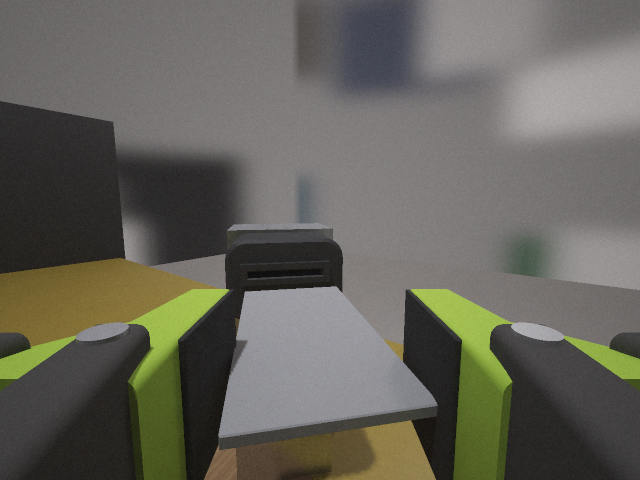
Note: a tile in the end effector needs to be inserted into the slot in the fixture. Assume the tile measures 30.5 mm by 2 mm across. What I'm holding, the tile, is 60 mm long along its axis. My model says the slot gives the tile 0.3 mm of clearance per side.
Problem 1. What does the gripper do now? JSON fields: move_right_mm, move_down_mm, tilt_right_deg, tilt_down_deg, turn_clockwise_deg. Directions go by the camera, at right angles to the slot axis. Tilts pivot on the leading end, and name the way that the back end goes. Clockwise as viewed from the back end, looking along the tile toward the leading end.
{"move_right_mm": 0.2, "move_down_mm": 0.0, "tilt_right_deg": 0, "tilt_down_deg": 0, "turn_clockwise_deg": 0}
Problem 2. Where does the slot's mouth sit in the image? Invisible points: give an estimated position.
(286, 273)
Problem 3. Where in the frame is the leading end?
(291, 291)
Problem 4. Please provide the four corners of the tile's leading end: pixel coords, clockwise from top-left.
(244, 291), (336, 286), (336, 291), (245, 297)
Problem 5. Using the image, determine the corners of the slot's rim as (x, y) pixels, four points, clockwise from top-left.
(247, 272), (322, 269), (322, 275), (248, 278)
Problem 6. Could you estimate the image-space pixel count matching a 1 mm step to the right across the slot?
2.4
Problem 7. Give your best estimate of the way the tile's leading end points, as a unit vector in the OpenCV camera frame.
[-0.19, -0.13, 0.97]
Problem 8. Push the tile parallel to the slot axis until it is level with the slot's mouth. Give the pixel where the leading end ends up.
(286, 273)
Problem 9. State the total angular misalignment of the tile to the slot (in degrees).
0°
